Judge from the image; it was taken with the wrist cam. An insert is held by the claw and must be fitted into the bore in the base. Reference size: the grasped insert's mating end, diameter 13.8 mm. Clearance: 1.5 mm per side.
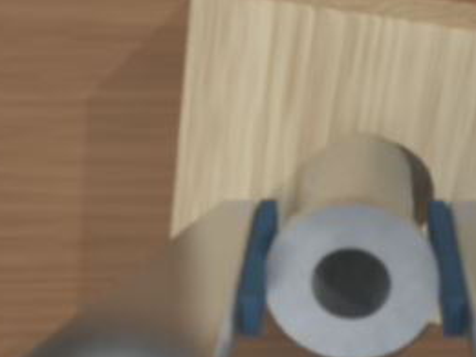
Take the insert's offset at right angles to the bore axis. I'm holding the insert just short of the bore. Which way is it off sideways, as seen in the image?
Left.
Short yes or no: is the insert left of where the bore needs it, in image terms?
Yes
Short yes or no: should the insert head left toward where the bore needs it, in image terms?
No
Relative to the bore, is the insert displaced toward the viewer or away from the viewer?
Toward the viewer
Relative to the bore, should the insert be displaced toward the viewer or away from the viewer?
Away from the viewer
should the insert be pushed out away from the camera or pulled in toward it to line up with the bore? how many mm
pushed out away from the camera, 3.0 mm
